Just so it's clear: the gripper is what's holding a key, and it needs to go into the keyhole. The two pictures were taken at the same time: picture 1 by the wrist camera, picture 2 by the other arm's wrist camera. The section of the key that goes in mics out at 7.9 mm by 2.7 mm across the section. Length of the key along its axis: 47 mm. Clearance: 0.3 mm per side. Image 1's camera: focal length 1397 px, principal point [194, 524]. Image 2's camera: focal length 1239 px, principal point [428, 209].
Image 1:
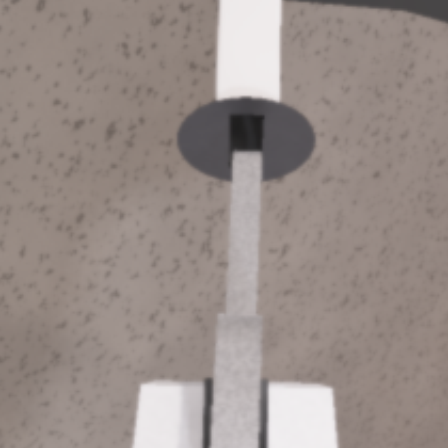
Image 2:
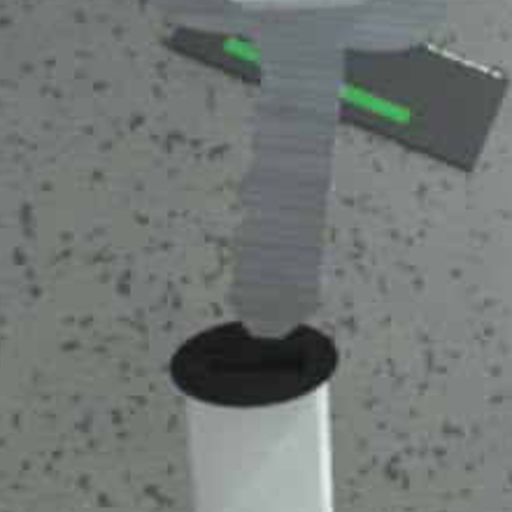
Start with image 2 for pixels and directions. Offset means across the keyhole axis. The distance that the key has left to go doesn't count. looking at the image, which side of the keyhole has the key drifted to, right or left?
right
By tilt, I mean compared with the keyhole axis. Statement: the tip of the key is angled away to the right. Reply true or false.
false
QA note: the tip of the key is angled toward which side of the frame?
Left
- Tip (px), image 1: [247, 159]
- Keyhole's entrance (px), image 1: [245, 141]
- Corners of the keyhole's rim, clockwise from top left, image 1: [229, 113], [264, 114], [261, 167], [228, 167]
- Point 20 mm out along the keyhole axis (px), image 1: [242, 316]
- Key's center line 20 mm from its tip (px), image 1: [240, 323]
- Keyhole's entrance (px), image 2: [254, 360]
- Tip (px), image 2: [268, 329]
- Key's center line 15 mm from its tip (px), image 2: [281, 159]
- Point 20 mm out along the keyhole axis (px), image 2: [239, 136]
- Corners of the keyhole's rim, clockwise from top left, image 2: [206, 350], [308, 350], [304, 371], [199, 371]
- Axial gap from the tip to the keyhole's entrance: 3 mm
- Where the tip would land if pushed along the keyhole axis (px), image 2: [270, 361]
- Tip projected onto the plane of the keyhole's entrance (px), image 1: [248, 133]
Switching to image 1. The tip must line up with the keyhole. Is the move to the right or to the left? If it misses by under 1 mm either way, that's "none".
none
